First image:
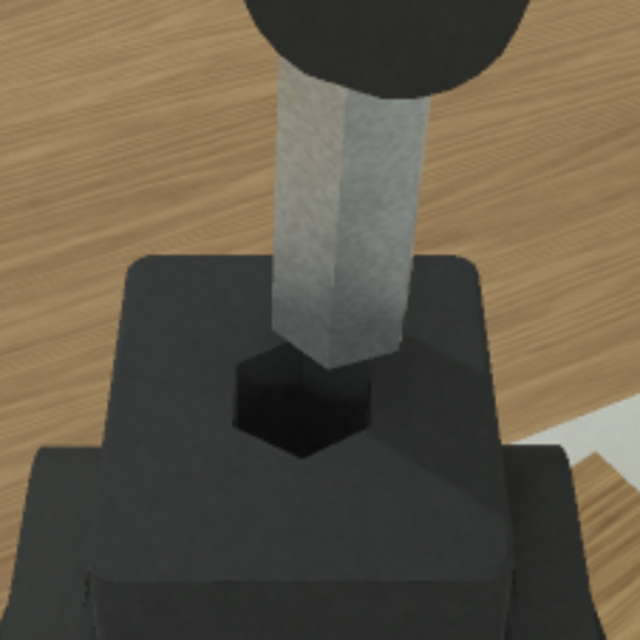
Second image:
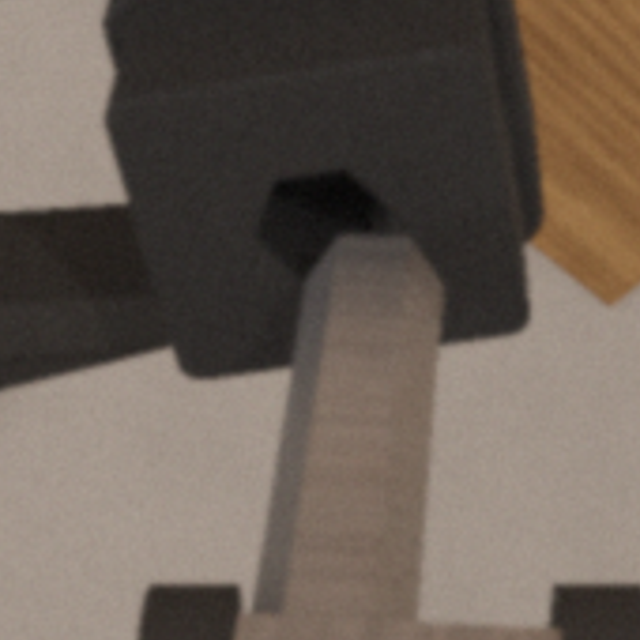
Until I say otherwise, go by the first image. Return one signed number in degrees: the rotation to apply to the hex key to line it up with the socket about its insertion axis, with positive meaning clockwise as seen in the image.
-11
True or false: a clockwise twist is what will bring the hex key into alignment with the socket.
False
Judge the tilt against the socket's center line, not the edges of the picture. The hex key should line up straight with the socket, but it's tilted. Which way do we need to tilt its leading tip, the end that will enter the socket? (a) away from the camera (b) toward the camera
b
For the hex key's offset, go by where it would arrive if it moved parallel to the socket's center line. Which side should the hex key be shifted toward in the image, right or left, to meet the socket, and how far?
Left, 2 mm
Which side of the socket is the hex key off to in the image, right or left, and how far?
Right, 2 mm
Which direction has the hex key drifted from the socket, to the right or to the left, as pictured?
It has drifted to the right.
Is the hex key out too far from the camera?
Yes
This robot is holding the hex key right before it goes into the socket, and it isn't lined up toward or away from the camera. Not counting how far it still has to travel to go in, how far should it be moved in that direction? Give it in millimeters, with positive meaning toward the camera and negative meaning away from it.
+3 mm
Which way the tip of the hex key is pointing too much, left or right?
It points too much to the left.
